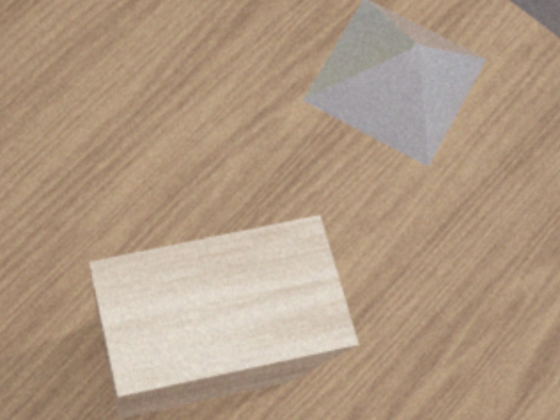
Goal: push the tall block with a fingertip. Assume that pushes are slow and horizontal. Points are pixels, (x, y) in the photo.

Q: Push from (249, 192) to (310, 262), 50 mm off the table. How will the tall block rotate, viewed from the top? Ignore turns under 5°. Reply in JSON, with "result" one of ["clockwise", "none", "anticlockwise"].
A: {"result": "clockwise"}
